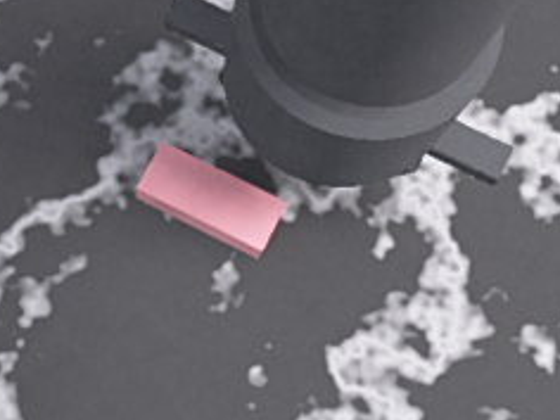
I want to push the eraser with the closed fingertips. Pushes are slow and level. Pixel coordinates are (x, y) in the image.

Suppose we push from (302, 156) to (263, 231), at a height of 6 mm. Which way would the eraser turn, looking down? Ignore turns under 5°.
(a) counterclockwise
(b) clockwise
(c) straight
b
